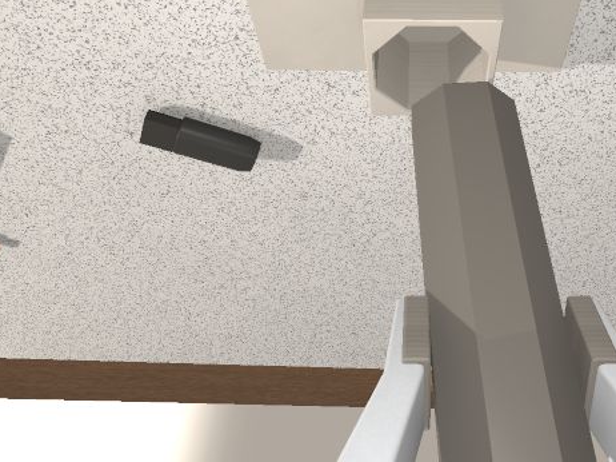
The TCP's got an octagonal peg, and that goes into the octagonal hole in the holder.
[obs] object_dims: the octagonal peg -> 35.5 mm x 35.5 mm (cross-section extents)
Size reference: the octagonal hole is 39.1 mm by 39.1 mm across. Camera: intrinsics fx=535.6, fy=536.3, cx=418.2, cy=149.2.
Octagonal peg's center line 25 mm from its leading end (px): (470, 173)
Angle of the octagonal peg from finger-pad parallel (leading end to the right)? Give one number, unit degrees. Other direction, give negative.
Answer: -4
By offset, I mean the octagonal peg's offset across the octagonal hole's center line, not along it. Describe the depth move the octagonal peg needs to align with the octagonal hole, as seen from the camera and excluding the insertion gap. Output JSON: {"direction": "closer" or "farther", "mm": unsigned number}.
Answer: {"direction": "closer", "mm": 11.7}
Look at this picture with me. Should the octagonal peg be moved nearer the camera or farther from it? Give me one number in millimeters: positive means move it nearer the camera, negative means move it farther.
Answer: +11.7 mm
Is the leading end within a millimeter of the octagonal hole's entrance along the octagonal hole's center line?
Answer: No
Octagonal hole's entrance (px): (431, 73)
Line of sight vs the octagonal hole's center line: 43°
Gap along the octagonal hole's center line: 9.3 mm
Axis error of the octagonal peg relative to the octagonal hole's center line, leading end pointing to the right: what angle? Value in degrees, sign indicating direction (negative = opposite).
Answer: -4
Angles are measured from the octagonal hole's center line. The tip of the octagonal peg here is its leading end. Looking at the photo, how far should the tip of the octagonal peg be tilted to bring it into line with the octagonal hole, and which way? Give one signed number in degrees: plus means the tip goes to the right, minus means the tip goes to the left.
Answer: 4°
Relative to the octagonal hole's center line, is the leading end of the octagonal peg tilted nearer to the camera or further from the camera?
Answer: Nearer
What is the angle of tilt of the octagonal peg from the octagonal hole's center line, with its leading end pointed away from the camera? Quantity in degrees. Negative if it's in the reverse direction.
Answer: -4
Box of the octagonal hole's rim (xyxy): [374, 27, 488, 111]
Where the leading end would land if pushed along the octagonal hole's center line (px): (459, 95)
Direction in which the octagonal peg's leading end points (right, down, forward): [-0.07, -0.82, 0.57]
